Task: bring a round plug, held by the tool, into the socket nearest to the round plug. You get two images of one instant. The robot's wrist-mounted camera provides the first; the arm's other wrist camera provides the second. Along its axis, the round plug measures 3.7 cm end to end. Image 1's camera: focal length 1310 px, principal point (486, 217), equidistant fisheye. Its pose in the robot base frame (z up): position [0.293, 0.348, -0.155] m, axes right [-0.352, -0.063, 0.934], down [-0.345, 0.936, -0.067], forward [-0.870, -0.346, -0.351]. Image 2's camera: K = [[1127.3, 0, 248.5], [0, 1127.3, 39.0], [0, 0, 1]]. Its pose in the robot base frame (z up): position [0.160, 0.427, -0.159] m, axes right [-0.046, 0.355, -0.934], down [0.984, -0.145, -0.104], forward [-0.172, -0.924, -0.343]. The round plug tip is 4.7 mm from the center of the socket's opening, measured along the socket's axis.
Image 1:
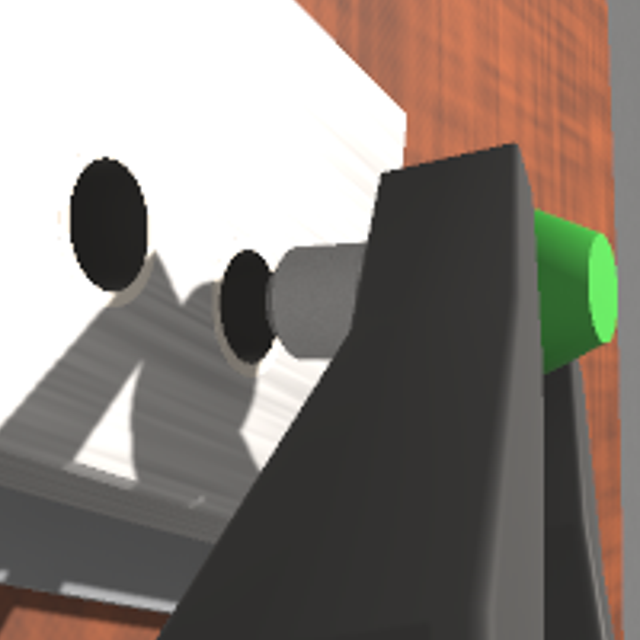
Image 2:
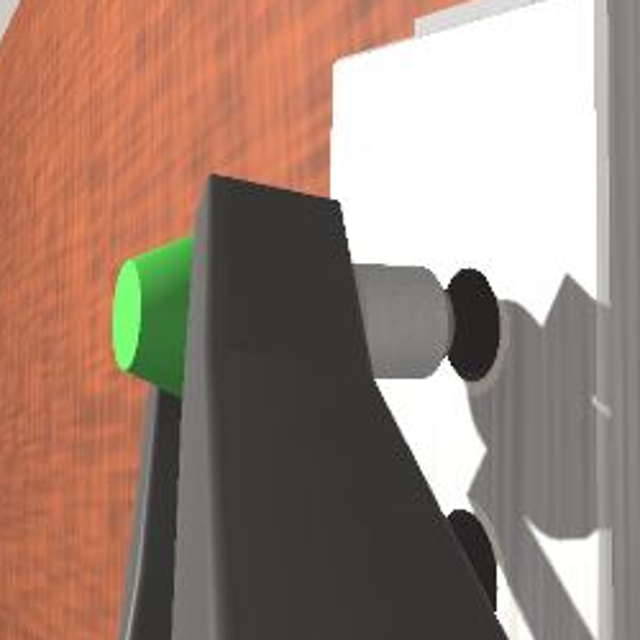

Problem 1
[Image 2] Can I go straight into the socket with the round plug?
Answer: Yes. It's lined up and straight, so push it straight in.
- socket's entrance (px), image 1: (250, 306)
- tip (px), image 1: (285, 304)
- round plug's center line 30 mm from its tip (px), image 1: (535, 291)
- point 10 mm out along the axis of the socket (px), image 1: (326, 303)
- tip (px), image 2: (434, 322)
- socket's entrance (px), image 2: (469, 323)
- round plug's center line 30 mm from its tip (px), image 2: (192, 316)
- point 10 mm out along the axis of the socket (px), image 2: (394, 322)
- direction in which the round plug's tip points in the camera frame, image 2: [0.93, 0.11, 0.34]
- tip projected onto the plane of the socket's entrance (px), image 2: (468, 322)
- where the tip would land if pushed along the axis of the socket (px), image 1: (250, 305)

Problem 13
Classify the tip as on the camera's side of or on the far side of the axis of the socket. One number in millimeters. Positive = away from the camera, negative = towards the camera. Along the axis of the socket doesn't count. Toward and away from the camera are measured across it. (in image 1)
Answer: +0.1

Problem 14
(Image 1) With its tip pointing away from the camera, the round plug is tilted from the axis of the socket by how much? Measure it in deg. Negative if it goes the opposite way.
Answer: -0.3
